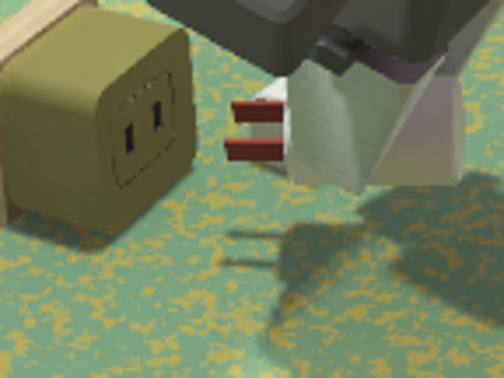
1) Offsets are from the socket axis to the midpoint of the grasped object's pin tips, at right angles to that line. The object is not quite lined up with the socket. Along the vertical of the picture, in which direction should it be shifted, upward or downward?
Downward

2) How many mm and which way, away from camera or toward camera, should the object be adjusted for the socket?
8 mm away from the camera.

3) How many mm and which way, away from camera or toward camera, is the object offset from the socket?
8 mm toward the camera.

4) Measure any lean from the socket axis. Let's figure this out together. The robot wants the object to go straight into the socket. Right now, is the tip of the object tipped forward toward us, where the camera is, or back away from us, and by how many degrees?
Forward toward us, 16.0 degrees.

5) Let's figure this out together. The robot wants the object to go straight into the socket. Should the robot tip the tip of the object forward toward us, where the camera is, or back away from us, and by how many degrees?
Back away from us, 16.0 degrees.

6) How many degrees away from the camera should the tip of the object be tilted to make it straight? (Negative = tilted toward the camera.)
16.0°

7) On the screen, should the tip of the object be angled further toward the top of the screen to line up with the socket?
Yes

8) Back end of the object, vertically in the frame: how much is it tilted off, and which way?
14.8°, up

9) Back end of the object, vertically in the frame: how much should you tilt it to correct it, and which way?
14.8°, down
